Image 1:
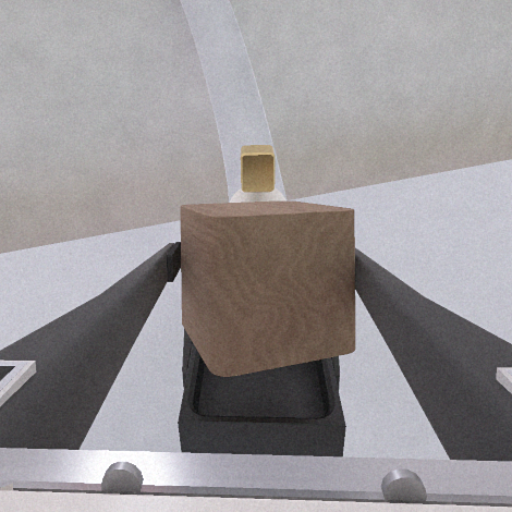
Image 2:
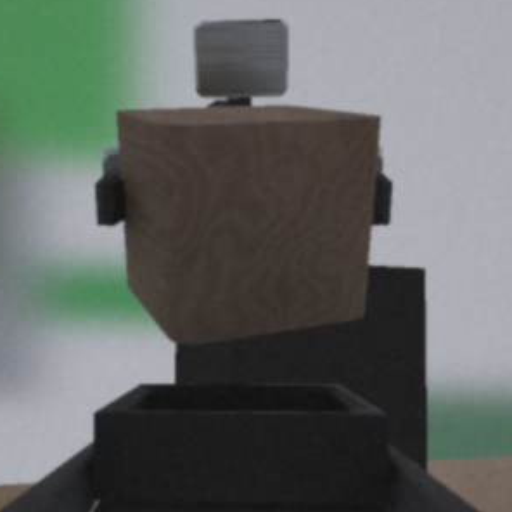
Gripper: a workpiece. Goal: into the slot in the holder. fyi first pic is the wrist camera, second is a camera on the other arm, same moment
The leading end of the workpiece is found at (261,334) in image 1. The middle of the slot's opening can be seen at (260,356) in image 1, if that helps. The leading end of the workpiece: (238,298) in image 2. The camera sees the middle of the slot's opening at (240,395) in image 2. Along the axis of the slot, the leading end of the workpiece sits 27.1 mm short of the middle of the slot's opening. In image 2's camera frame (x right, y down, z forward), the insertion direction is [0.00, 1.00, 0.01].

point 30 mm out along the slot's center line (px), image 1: (259,304)
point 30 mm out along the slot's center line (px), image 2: (240,285)
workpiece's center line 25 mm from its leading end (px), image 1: (260,272)
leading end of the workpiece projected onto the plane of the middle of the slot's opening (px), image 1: (261,382)
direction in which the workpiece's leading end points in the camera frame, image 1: [0.01, 1.00, 0.01]
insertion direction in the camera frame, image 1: [0.03, 0.92, 0.38]
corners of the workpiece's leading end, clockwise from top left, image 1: (179,319), (291,304), (363,351), (214,380)
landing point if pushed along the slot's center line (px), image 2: (238,390)
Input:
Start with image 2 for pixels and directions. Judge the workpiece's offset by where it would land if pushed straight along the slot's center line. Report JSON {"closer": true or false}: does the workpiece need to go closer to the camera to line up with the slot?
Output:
{"closer": true}
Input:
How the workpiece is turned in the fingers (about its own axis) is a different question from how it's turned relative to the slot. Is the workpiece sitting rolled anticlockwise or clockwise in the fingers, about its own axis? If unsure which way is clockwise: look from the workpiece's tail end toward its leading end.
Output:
anticlockwise
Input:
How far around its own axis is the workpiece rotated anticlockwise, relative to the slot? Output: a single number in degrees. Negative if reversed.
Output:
23
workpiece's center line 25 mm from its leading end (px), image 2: (238,213)
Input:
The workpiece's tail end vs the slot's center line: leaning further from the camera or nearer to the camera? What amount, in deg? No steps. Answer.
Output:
22 degrees nearer
